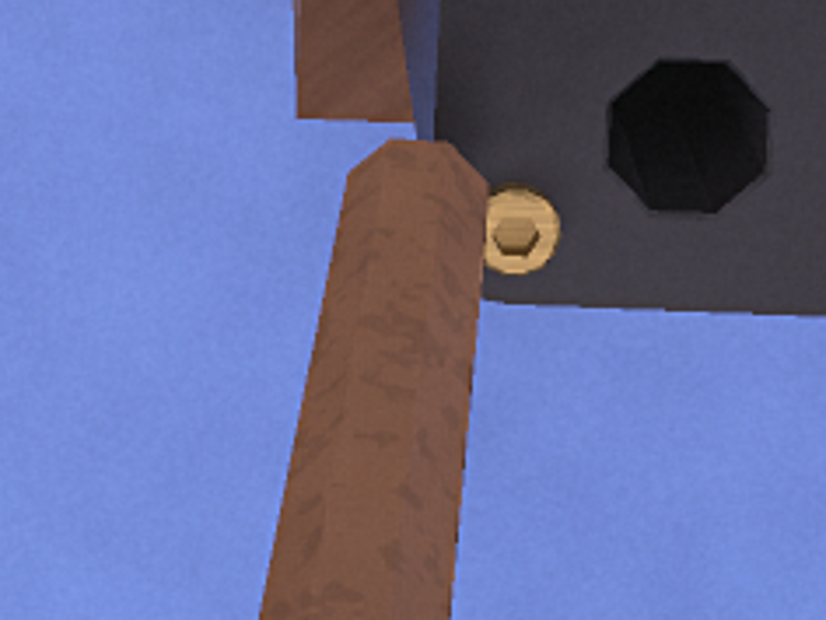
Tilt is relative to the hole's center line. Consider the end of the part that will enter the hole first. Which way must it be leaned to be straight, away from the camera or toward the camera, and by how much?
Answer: Away from the camera, 3°

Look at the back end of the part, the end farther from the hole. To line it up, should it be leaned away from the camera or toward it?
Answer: Toward it

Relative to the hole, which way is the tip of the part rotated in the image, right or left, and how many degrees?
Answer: Right, 8 degrees

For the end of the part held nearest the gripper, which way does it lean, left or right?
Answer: left

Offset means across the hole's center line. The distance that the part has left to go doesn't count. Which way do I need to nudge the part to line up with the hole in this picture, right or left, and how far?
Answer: Right, 17.8 mm
